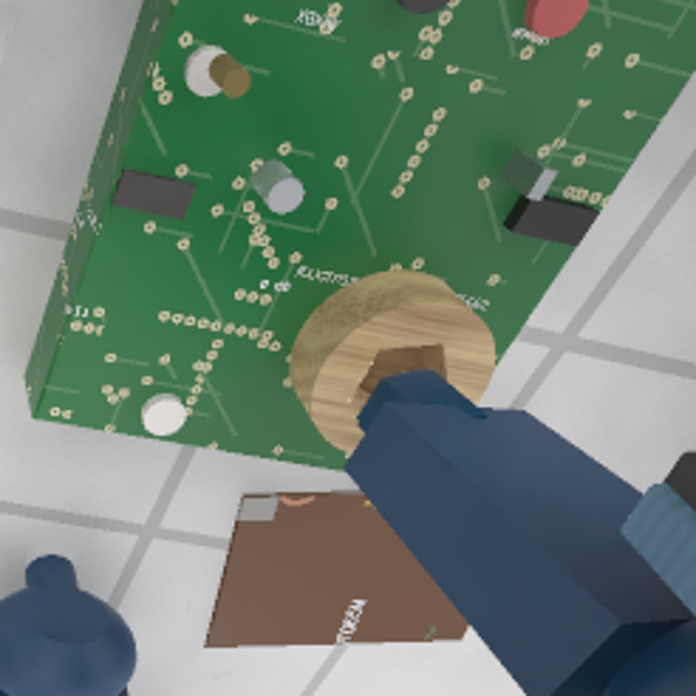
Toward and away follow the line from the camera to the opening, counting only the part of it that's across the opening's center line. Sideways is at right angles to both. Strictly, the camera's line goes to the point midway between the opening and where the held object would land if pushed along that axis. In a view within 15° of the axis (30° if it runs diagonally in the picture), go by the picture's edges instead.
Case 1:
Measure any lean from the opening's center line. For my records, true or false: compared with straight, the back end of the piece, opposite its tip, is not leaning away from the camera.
False

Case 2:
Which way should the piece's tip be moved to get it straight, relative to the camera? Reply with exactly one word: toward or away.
away

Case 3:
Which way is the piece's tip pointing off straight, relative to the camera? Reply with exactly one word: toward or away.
toward

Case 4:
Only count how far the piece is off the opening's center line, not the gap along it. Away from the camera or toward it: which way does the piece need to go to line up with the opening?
away

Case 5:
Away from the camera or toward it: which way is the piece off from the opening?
toward

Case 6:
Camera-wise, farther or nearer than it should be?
Nearer

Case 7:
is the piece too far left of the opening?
yes

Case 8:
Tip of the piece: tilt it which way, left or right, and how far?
8° to the right

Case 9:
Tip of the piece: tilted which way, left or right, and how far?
8° to the left

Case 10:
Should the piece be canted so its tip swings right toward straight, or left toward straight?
Right
